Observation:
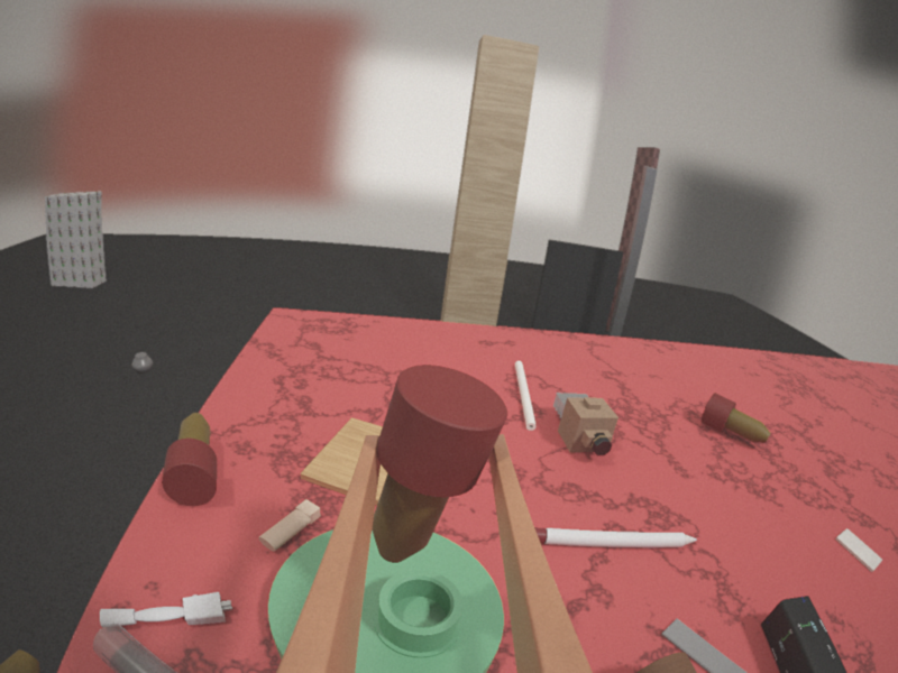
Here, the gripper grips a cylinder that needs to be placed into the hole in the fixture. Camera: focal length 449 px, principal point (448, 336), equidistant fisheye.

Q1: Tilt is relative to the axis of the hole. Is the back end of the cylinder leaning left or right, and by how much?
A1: Right, 11°
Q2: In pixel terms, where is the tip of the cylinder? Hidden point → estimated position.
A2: (392, 551)
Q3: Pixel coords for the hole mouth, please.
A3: (421, 600)
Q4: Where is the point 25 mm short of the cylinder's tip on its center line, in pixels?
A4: (410, 506)
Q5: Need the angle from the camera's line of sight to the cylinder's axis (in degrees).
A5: 41
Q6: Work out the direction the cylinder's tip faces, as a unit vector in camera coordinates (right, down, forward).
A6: [-0.31, 0.88, 0.35]
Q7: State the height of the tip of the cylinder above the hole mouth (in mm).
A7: 30.3
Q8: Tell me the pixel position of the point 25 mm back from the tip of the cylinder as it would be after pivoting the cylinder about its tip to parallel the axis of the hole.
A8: (396, 503)
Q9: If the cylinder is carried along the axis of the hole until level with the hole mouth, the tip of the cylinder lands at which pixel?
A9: (388, 597)
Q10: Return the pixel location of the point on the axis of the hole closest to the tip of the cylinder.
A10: (428, 555)
